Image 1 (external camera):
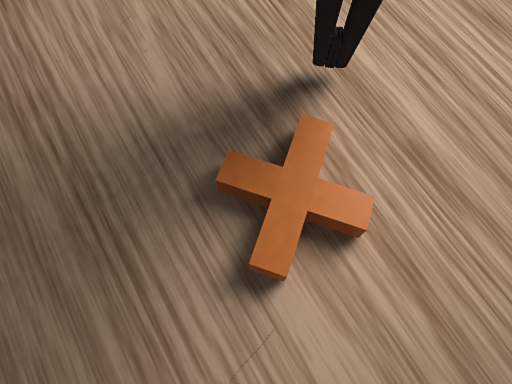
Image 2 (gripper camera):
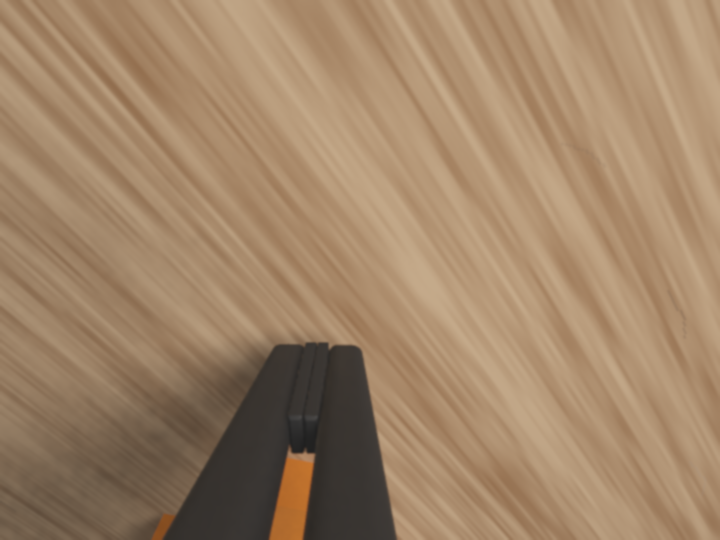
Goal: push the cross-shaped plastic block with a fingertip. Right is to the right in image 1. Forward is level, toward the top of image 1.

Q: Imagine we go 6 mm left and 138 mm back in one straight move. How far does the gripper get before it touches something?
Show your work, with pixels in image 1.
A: Path of the gripper's tip: [329, 62] to [339, 323]
Height above the table: 9 mm to 9 mm
After 37 mm, a finger hits the cross-shaped plastic block at [317, 118].
Answer: About 37 mm
